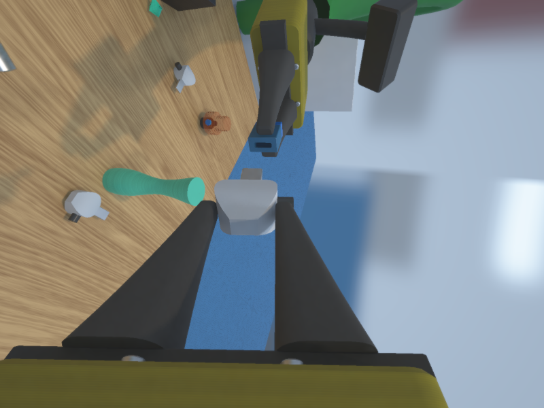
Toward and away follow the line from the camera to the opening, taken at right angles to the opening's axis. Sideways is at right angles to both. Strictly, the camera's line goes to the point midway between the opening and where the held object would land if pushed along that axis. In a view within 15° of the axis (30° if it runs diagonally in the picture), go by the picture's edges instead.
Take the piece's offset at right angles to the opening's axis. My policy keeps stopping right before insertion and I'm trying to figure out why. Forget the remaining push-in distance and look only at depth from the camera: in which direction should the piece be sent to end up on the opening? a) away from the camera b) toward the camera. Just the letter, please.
a
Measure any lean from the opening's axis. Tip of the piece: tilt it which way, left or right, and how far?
7° to the right
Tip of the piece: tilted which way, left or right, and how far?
7° to the left
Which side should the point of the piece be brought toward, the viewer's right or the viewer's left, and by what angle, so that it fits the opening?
The viewer's right, 7°
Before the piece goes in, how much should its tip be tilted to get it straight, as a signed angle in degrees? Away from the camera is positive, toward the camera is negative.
-8°
